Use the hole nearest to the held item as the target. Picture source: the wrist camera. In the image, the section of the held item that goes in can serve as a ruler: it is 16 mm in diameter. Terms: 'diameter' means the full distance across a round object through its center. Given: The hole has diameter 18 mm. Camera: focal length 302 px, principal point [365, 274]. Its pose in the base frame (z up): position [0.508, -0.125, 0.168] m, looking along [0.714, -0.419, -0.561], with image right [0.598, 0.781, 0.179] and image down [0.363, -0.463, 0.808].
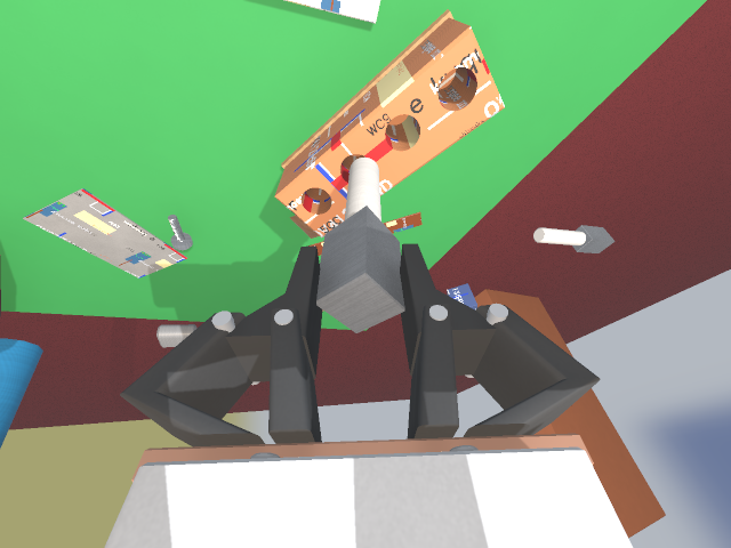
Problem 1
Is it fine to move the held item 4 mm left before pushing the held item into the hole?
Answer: No. Tilt the held item's tail end 2° right, pivoting on its leading end. Then make that move, and push it straight in.
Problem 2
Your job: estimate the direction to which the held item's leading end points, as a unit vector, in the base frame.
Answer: [0.26, 0.03, -0.96]
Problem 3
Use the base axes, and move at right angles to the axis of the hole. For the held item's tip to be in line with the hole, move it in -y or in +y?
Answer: -y
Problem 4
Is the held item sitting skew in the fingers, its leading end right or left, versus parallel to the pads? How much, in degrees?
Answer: Right, 2°
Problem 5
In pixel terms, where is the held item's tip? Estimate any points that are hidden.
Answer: [364, 170]
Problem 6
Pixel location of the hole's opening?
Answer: [356, 170]
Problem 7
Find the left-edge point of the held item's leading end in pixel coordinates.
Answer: [352, 170]
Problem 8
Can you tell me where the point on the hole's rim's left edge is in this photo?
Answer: [340, 170]
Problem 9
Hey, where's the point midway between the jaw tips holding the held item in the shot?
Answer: [360, 271]
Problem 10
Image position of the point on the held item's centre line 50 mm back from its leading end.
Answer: [362, 223]
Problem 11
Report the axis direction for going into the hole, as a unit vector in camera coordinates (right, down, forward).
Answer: [-0.03, -0.70, 0.72]
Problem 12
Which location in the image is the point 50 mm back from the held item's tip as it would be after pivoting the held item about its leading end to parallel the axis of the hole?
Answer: [367, 223]
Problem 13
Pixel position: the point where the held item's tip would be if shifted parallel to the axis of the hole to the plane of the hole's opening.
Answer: [364, 168]
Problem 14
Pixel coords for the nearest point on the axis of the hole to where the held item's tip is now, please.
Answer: [356, 171]
